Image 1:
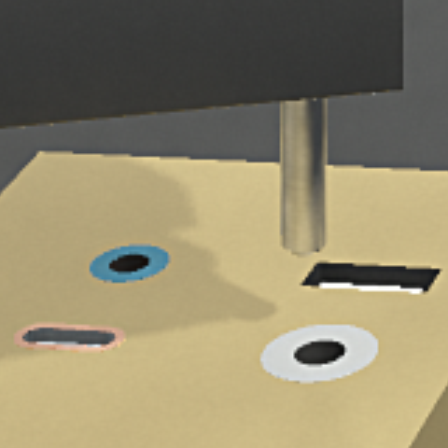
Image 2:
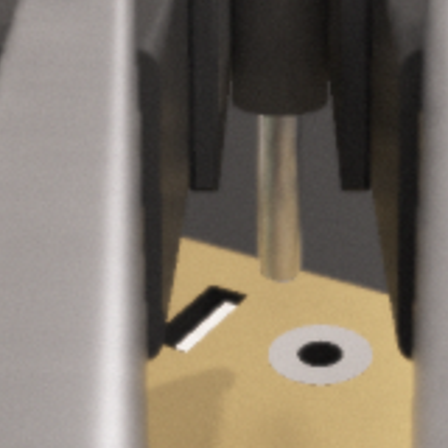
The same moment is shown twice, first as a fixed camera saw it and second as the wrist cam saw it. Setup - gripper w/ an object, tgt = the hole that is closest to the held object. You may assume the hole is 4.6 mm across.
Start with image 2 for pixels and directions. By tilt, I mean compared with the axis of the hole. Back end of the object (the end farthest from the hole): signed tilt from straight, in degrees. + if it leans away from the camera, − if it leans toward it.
6°
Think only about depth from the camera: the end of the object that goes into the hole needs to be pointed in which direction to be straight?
Away from the camera
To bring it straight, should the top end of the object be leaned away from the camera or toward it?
Lean it 6 degrees toward the camera.
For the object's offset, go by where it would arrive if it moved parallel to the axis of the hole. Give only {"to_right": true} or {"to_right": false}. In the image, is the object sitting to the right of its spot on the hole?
{"to_right": false}
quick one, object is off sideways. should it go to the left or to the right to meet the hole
to the right
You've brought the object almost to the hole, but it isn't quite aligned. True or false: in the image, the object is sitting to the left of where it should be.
True
